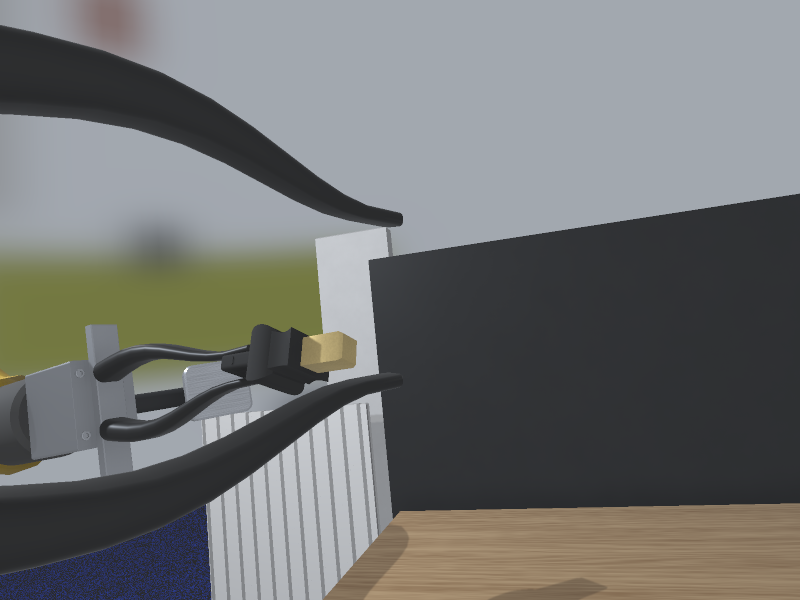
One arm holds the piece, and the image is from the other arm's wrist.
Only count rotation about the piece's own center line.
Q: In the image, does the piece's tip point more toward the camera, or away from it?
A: toward
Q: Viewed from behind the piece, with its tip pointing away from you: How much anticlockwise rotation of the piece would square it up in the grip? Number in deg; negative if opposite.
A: -18
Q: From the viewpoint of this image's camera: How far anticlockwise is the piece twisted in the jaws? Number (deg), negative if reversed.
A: -18
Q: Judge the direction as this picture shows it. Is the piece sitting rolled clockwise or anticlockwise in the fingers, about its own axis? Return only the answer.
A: clockwise
